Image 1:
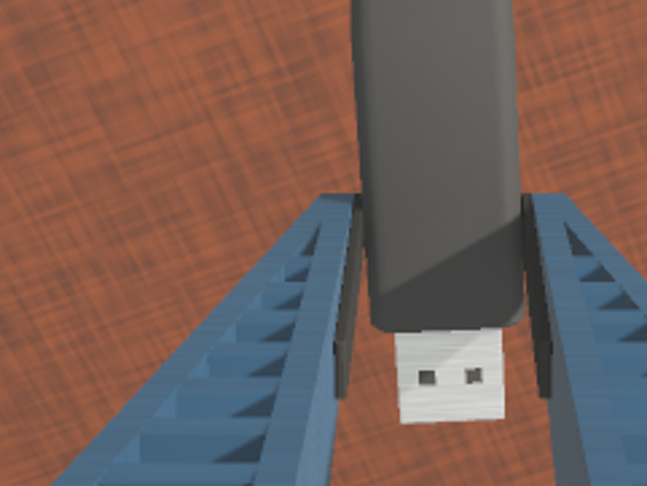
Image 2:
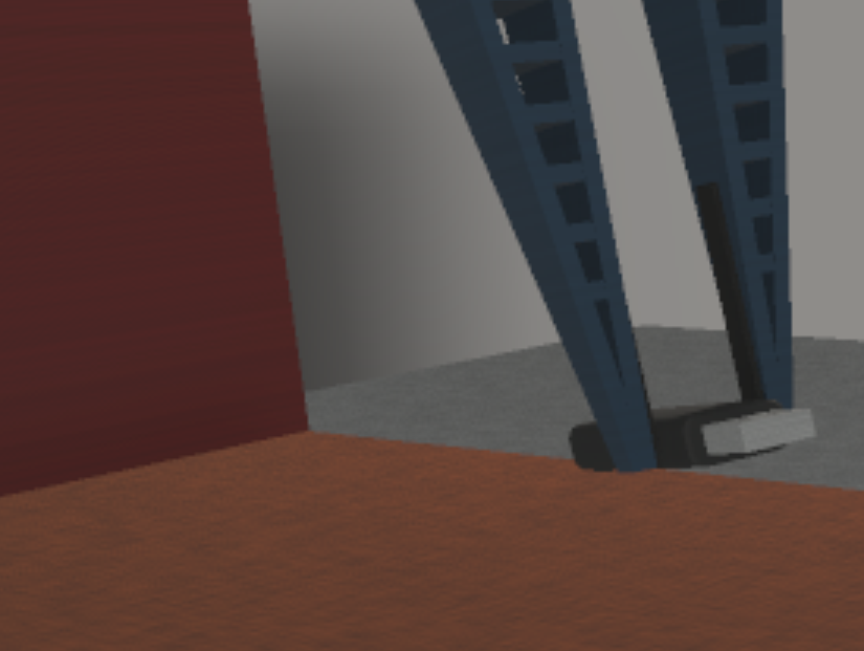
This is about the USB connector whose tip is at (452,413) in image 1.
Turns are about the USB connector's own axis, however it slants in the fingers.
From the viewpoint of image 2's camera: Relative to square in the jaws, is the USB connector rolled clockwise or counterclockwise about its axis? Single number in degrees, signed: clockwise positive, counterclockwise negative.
0

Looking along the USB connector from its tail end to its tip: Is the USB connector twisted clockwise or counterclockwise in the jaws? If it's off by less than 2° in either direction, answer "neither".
neither

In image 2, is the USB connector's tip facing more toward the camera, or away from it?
toward
